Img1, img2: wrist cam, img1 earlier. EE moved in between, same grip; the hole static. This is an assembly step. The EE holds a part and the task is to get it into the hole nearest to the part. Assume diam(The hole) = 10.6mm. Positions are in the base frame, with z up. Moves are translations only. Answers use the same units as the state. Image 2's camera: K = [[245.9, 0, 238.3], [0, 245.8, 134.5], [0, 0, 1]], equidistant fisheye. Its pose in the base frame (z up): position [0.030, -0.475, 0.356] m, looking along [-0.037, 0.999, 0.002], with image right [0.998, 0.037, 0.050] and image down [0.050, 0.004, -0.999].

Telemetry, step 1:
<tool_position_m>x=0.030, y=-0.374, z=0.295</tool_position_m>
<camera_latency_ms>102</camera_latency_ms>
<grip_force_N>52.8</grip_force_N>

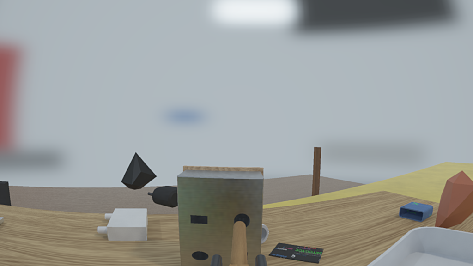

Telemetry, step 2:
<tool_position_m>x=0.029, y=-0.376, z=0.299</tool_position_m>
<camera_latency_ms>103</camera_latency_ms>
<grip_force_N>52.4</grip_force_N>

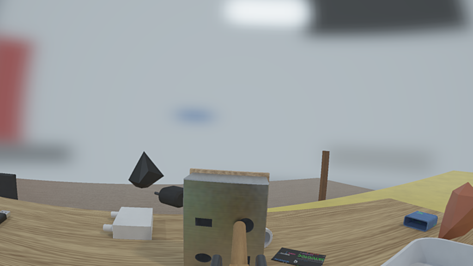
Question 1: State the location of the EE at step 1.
x=0.030, y=-0.374, z=0.295
